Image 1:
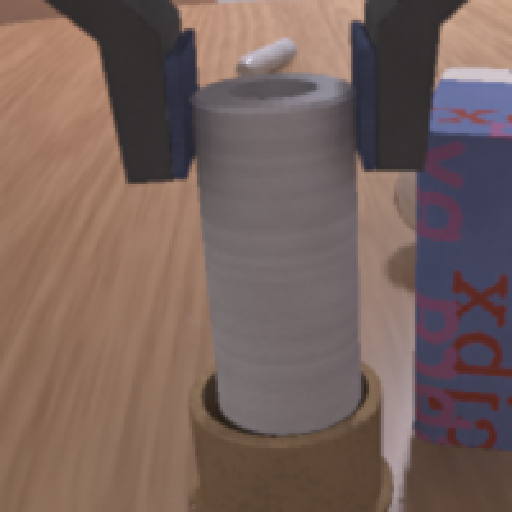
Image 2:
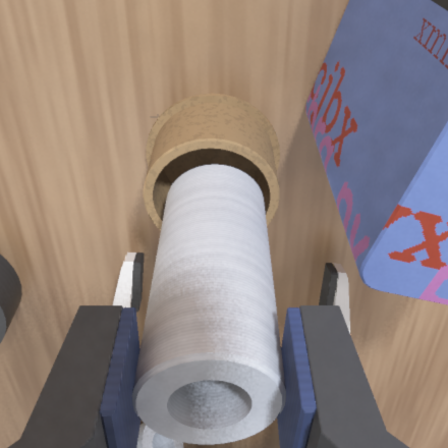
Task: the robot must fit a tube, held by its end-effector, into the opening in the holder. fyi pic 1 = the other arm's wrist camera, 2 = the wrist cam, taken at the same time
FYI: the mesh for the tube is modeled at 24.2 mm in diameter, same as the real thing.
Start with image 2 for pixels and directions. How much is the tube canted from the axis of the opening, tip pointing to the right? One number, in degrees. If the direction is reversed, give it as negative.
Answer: 0
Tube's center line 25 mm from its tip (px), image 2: (213, 279)
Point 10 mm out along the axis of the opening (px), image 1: (281, 338)
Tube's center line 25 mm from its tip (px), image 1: (281, 258)
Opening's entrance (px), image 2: (212, 199)
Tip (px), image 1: (290, 394)
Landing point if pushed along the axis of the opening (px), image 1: (290, 395)
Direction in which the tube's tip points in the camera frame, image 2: [-0.05, -0.54, 0.84]

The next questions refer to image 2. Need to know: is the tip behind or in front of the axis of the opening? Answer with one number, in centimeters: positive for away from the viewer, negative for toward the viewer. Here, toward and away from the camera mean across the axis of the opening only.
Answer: 0.2

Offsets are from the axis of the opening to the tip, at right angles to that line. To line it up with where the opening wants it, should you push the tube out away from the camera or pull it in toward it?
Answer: Pull in
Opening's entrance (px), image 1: (284, 389)
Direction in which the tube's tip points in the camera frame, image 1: [0.02, 0.86, 0.52]
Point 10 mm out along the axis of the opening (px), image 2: (211, 224)
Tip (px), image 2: (215, 205)

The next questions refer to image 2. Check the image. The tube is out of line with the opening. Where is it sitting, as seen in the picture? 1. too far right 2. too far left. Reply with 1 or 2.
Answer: 1

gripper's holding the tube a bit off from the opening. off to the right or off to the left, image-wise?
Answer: to the right
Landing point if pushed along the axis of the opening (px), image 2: (215, 205)
